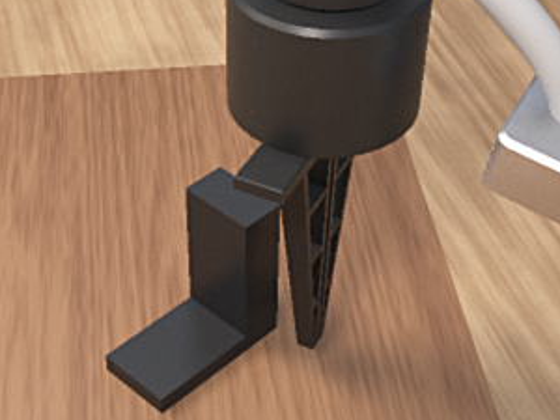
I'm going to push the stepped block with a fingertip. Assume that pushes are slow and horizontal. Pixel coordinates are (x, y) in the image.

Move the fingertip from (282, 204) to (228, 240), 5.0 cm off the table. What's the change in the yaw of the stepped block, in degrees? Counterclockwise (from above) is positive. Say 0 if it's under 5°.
0

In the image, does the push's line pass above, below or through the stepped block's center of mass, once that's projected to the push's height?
Through it

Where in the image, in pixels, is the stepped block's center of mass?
(219, 282)

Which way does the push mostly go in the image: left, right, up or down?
left
